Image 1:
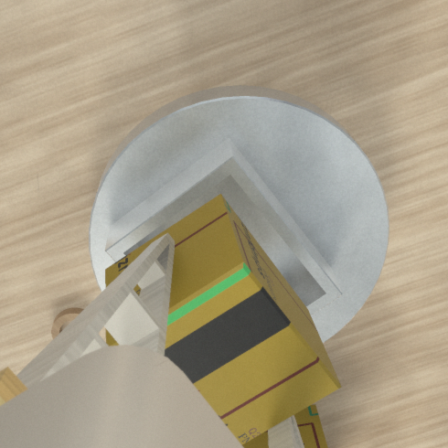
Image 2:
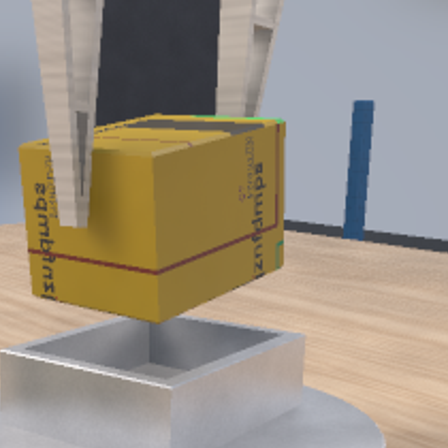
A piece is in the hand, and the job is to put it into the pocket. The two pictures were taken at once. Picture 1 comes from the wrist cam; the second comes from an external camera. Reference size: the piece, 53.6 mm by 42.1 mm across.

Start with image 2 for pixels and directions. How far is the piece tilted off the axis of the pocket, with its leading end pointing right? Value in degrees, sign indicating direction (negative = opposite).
3

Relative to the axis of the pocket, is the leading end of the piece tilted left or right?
Right

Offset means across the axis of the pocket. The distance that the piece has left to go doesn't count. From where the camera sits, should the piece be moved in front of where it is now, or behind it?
in front

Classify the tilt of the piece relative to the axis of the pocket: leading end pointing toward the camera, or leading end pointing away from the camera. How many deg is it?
Away, 7 degrees

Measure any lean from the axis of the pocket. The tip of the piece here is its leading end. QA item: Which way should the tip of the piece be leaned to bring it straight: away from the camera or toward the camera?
The tip should be leaned 7° toward the camera.

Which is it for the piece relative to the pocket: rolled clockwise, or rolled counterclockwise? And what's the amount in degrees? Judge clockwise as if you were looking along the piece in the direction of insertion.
Clockwise, 4 degrees

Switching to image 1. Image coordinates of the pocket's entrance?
(227, 273)

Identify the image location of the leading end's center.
(210, 288)

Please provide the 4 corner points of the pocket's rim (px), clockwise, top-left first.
(123, 252), (230, 174), (326, 293), (224, 361)

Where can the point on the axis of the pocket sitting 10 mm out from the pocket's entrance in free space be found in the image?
(229, 288)

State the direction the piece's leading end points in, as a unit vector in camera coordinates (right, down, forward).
[-0.16, -0.50, 0.85]

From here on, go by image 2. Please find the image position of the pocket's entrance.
(157, 341)

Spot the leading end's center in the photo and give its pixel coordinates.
(159, 283)

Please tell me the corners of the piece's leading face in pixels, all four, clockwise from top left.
(37, 297), (160, 250), (278, 269), (158, 324)

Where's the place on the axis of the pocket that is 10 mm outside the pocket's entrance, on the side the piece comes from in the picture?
(157, 303)

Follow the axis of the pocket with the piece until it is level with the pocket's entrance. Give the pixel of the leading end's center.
(158, 335)

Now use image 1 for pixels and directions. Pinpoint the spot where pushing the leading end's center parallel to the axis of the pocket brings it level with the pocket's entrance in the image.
(209, 267)

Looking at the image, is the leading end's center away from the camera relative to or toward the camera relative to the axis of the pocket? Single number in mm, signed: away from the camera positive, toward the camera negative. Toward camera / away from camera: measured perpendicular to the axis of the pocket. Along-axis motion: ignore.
-3

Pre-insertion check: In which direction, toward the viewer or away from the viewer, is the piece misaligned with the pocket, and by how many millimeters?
Toward the viewer, 3 mm
